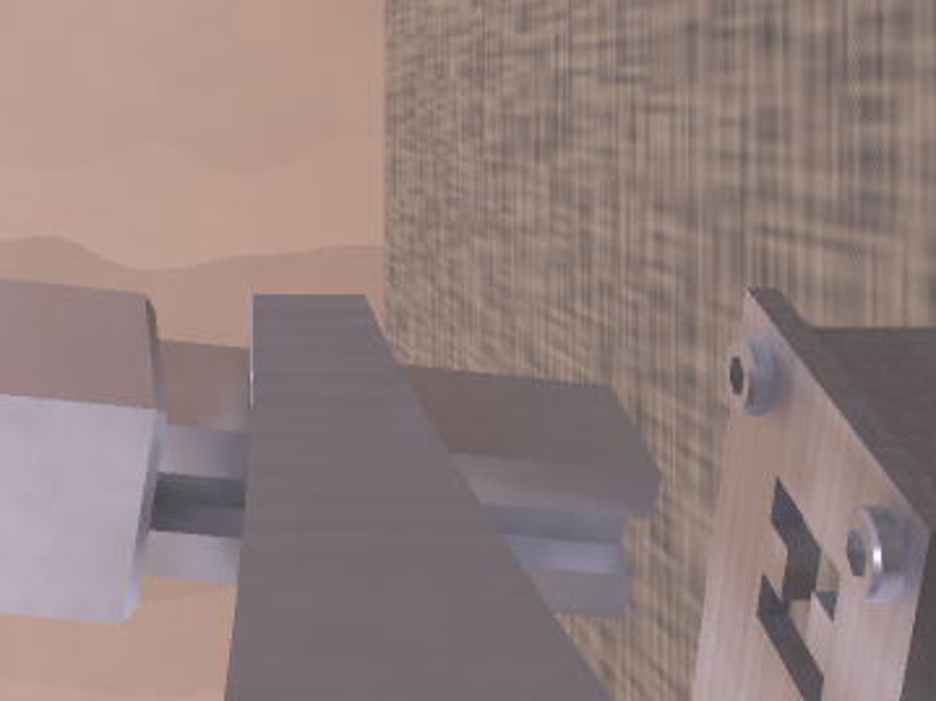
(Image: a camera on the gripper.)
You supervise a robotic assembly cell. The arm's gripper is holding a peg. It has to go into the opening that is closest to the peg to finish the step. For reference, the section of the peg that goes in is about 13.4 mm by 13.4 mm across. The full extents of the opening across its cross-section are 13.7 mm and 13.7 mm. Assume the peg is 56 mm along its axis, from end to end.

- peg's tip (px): (616, 499)
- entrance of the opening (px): (796, 595)
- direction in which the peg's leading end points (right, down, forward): [0.99, 0.11, 0.07]
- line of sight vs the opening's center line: 70°
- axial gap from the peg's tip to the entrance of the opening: 14.0 mm
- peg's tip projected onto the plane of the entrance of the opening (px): (789, 499)
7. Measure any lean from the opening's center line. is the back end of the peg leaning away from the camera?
no
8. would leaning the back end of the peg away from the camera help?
yes
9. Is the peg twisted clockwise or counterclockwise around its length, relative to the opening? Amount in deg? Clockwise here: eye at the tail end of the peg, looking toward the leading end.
0°
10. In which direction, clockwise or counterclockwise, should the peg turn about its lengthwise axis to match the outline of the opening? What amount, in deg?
0°
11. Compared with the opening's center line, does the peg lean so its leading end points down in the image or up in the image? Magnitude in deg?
5° down
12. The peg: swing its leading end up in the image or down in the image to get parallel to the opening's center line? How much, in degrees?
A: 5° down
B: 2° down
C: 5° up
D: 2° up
C
